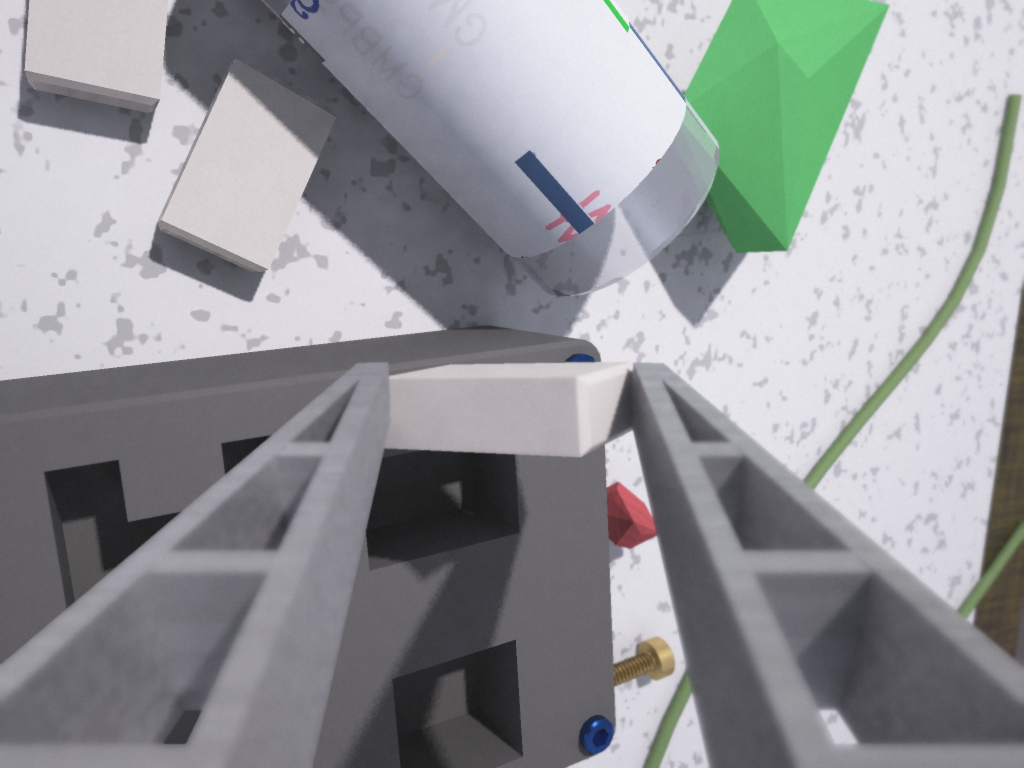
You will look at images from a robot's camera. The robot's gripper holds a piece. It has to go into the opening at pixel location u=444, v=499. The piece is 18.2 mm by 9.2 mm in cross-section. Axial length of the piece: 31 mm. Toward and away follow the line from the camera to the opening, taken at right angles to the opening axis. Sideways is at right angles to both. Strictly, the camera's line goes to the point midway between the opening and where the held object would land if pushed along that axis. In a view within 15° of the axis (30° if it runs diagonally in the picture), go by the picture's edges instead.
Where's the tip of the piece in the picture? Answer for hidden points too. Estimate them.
(411, 403)
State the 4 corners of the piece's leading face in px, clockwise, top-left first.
(373, 385), (441, 371), (444, 419), (378, 438)
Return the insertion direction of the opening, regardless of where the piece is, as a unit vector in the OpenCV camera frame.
[-0.47, -0.13, 0.87]
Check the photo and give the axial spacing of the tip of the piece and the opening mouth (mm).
7.2 mm
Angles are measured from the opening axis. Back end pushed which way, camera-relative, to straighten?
Toward the camera.
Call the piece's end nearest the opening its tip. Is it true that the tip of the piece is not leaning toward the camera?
No
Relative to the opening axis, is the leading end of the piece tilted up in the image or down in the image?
down
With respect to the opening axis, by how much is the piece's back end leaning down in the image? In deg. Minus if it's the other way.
-21
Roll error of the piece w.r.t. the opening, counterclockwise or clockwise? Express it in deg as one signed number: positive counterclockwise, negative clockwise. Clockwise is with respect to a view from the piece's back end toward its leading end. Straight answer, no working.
-3
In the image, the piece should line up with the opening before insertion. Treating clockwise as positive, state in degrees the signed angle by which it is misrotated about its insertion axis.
+3°
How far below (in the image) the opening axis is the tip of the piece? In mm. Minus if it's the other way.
-10.1
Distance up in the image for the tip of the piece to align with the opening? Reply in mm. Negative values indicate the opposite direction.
-10.1
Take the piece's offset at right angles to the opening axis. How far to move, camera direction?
15.9 mm away from the camera.
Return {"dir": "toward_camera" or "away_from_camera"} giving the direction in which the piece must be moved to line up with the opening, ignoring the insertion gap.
{"dir": "away_from_camera"}
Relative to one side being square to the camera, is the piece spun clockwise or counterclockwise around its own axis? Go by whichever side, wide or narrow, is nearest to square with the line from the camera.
counterclockwise
